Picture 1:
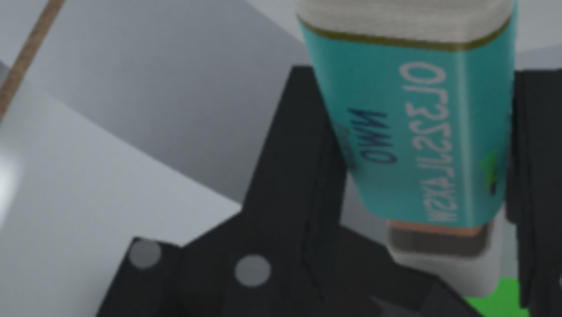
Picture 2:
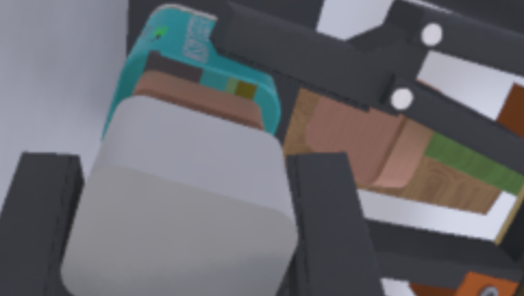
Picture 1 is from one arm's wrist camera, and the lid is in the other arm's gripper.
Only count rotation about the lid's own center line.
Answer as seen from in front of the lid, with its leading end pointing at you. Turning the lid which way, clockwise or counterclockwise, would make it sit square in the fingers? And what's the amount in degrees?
clockwise, 18°

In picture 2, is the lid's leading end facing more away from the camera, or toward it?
away

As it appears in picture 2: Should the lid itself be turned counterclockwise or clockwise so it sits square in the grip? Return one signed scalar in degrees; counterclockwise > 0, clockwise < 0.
18

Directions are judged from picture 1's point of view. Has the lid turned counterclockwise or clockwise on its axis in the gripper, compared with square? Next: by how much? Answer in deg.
counterclockwise, 18°
